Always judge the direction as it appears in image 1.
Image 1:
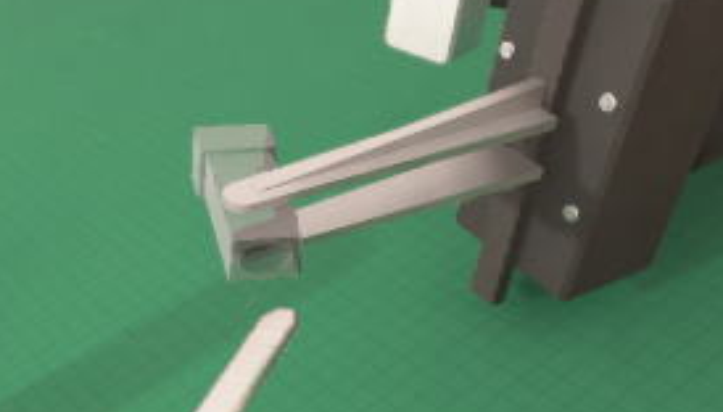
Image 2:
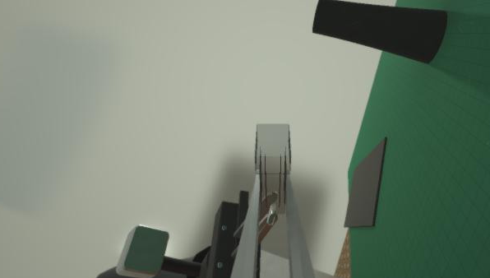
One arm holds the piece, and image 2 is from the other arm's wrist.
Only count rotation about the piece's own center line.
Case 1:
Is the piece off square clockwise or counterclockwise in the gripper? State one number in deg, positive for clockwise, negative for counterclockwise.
-17

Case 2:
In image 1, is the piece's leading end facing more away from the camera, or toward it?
away
